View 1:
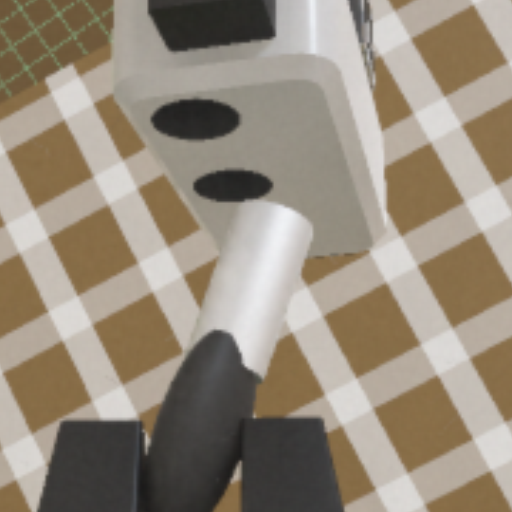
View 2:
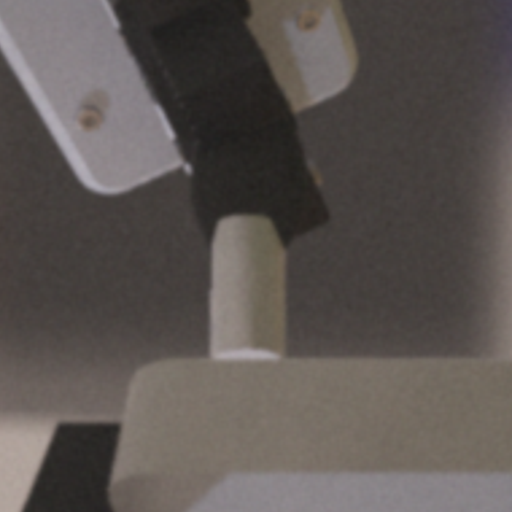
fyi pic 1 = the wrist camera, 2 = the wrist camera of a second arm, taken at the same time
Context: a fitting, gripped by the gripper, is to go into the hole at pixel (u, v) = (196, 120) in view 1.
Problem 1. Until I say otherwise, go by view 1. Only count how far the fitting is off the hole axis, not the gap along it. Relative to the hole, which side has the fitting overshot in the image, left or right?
Right
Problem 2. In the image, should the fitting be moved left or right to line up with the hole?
Left
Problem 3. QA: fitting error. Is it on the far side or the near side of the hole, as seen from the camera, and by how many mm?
Near side, 0.9 mm
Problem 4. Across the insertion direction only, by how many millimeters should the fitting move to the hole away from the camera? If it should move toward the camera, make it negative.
+0.9 mm
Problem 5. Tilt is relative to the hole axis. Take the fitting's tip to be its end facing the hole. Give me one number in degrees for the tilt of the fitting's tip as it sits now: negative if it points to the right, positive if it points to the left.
-19°
